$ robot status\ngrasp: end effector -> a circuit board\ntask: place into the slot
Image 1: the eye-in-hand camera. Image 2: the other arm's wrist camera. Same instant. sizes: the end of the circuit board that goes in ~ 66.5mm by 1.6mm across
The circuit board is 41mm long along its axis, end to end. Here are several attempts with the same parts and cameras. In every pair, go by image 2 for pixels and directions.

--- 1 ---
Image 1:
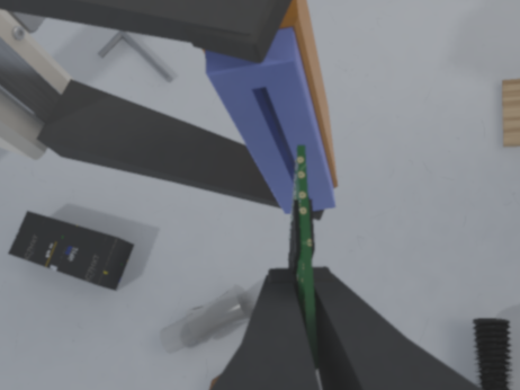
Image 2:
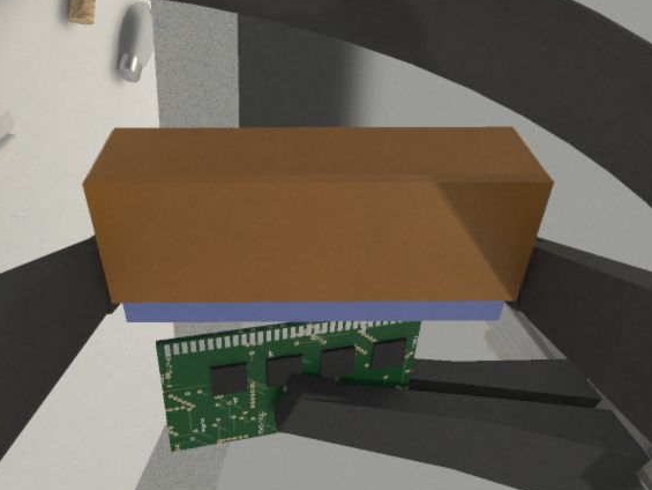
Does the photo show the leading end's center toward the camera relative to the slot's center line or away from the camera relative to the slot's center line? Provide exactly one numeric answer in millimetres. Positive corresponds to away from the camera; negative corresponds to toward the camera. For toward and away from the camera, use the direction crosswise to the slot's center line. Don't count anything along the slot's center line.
0.0
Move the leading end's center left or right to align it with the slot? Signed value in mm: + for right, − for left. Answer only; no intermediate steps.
3.7
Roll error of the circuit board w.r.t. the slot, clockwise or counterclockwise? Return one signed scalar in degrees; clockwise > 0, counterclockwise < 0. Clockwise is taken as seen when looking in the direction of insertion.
11
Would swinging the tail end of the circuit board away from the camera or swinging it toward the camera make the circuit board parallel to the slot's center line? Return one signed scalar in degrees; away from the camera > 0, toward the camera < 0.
2
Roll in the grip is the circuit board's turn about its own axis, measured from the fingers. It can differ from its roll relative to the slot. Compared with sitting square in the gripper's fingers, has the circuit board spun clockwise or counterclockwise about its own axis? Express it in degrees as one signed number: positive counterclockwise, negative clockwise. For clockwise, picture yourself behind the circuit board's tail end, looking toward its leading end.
0

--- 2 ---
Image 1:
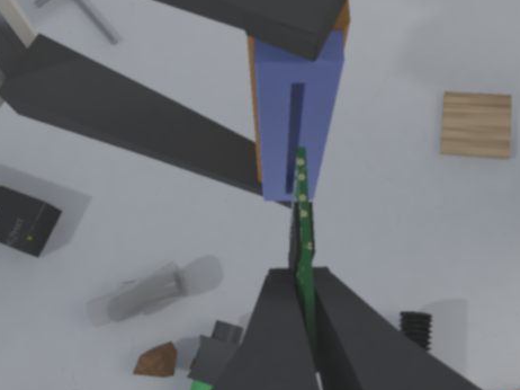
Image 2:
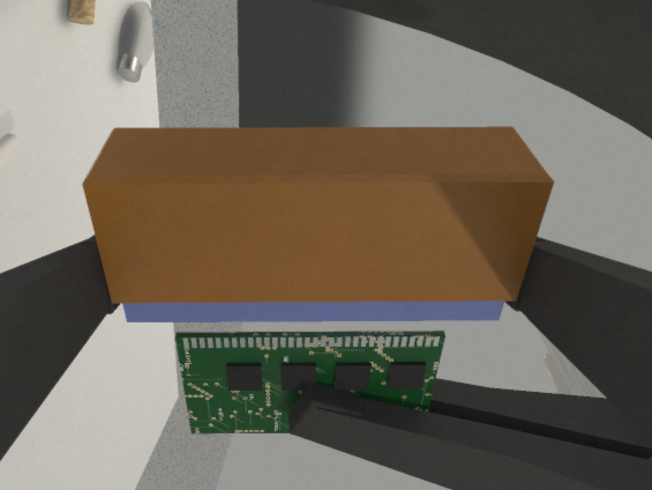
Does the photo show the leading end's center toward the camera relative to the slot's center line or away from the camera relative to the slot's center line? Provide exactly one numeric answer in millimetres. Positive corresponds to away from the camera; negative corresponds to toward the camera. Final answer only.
0.0
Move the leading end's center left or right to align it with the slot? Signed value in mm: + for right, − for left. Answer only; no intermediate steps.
0.0
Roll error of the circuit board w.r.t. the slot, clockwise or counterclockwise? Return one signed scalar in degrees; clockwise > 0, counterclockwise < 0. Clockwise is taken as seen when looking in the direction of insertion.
0
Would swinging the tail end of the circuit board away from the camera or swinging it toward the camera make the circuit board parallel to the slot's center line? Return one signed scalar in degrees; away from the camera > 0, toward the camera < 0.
0
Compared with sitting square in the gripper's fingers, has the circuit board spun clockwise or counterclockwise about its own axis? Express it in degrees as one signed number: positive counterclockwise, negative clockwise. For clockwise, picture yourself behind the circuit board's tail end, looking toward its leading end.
0

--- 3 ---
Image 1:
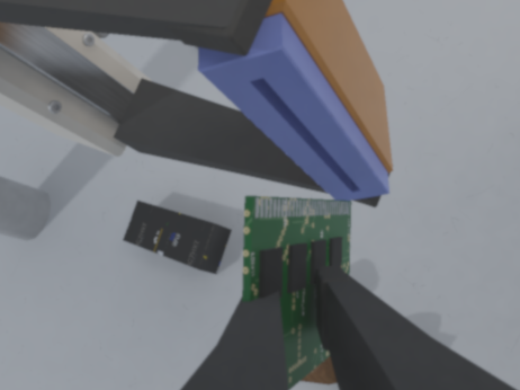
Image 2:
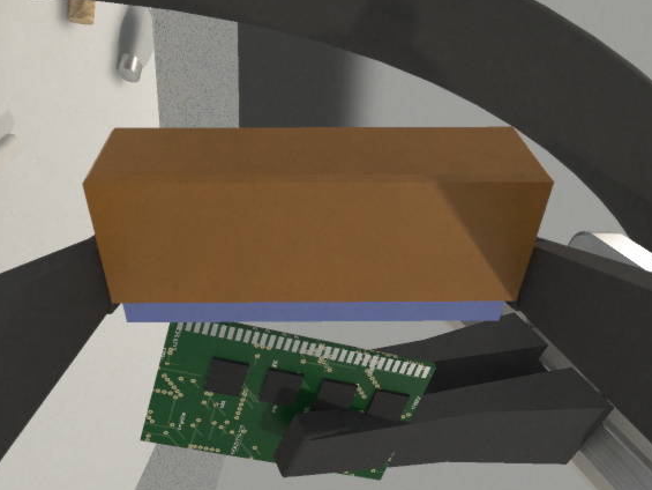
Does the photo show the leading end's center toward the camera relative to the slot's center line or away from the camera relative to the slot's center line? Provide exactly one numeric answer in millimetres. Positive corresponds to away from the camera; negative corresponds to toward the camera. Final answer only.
-2.6
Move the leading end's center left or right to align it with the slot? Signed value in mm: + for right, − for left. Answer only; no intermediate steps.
0.3
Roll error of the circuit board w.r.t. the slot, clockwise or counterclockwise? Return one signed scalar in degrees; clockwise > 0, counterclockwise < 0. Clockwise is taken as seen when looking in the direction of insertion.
1
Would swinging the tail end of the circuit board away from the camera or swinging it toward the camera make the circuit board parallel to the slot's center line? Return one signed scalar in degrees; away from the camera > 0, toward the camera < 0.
12
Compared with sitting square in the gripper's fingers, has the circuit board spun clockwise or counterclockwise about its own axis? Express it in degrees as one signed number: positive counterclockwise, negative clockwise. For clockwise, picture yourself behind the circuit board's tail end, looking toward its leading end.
24

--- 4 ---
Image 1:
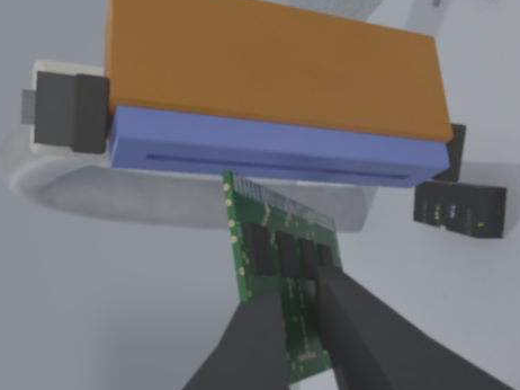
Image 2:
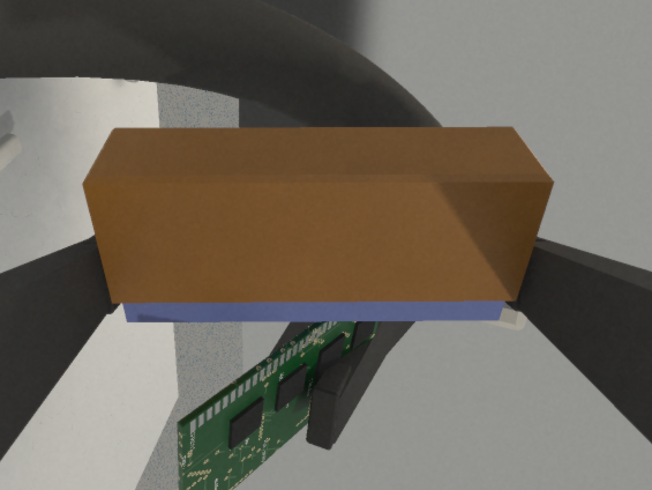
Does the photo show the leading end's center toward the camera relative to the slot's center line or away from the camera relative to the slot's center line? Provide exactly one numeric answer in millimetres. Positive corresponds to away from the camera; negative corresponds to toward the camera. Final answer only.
-7.0
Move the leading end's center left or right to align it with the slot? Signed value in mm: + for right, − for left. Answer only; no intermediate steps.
2.0
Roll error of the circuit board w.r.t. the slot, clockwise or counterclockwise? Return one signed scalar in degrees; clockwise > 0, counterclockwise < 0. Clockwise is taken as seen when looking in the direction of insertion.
44
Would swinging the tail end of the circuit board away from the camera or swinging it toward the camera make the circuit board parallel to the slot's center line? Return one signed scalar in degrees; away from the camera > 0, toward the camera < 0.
1
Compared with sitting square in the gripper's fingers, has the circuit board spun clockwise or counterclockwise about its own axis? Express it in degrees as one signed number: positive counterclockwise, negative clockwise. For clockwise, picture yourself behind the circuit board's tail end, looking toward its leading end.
24

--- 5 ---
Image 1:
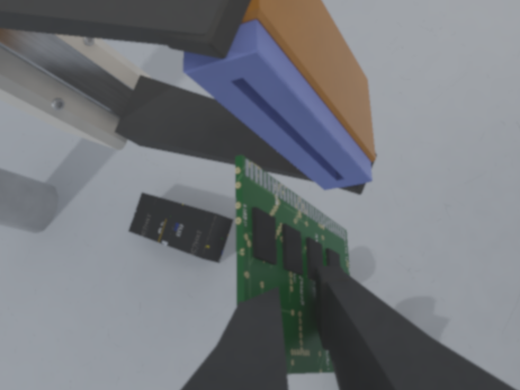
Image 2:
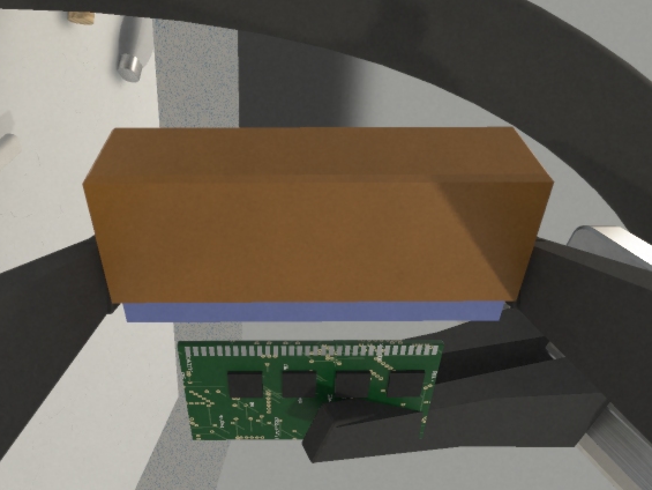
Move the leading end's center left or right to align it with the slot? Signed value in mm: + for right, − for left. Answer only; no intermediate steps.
-0.1
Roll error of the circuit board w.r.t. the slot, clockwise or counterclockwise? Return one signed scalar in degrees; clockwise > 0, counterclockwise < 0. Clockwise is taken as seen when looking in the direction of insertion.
0
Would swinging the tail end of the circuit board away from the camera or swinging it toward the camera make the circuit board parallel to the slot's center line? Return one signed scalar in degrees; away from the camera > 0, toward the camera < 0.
0
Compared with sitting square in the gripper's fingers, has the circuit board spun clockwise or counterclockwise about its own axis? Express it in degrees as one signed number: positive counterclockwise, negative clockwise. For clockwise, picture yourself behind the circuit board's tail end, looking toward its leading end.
25
